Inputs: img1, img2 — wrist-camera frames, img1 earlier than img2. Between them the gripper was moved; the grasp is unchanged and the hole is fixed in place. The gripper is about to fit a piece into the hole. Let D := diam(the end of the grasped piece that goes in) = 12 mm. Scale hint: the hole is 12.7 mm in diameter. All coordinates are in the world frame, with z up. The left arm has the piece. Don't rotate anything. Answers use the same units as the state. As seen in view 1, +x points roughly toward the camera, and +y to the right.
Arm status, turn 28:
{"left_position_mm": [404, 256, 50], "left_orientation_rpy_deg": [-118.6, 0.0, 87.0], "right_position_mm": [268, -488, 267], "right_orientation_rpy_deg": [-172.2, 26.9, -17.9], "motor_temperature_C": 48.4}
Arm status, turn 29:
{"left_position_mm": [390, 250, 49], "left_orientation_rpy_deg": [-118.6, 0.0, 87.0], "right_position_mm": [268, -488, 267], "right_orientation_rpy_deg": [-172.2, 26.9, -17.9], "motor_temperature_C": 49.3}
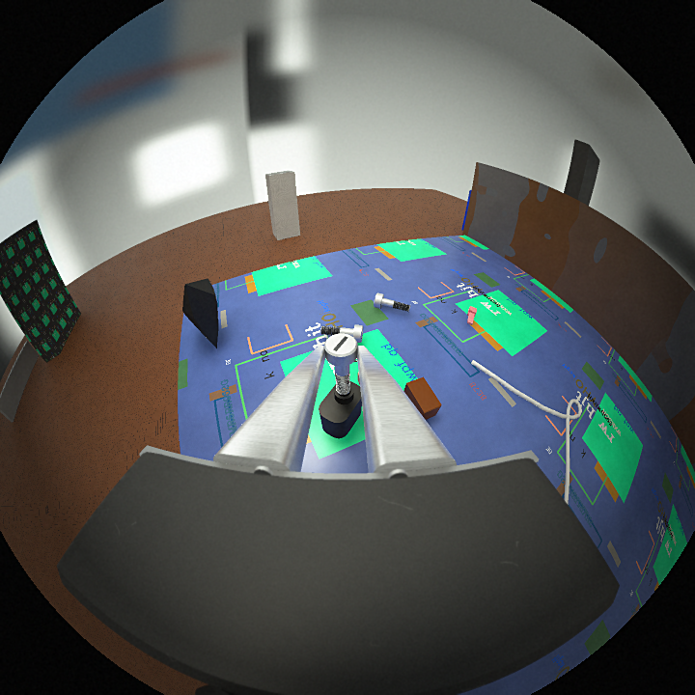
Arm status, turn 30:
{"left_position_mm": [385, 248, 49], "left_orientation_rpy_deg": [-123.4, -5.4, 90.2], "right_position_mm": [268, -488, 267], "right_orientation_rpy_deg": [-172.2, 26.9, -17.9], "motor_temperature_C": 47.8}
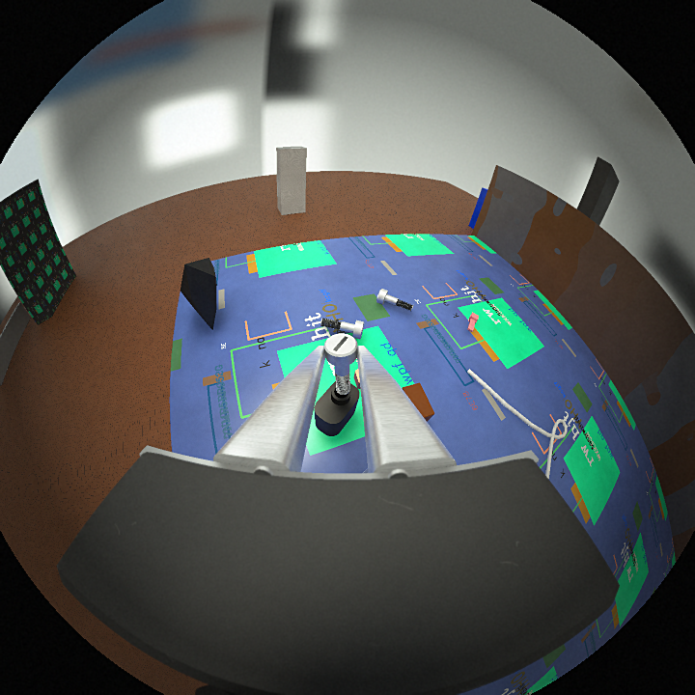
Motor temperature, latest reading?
47.8 C
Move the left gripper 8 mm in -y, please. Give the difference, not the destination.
[0, -8, 0]
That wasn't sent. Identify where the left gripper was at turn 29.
[390, 250, 49]
